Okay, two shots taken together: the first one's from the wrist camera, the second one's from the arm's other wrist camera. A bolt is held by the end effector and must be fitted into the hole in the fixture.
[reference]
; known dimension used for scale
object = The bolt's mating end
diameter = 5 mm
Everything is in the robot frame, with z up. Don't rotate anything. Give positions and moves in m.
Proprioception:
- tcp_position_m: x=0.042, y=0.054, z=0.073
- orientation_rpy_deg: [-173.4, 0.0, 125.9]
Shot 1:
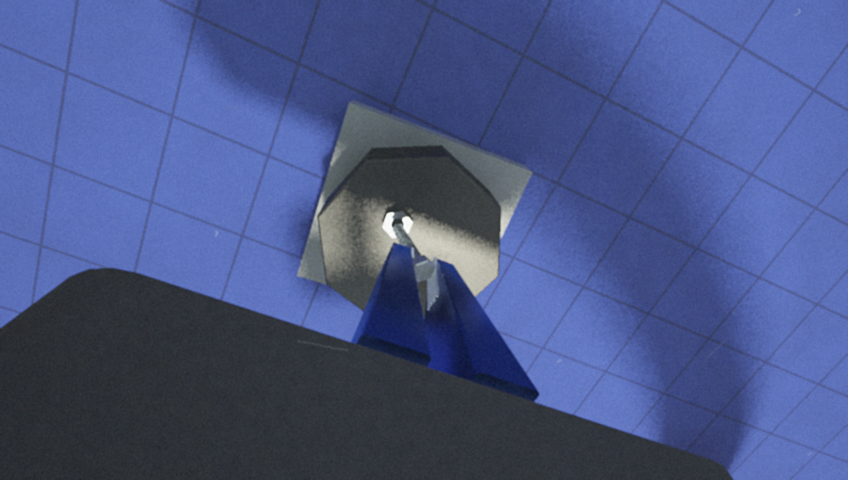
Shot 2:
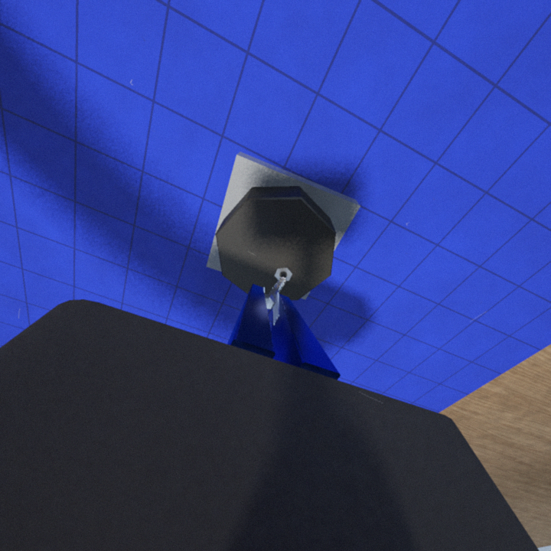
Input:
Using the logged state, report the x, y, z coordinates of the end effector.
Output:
x=0.042, y=0.054, z=0.073
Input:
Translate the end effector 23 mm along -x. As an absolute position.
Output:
x=0.019, y=0.054, z=0.073
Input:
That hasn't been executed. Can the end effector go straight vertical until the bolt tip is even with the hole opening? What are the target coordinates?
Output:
x=0.042, y=0.054, z=0.067
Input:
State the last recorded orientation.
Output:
[-173.4, 0.0, 125.9]
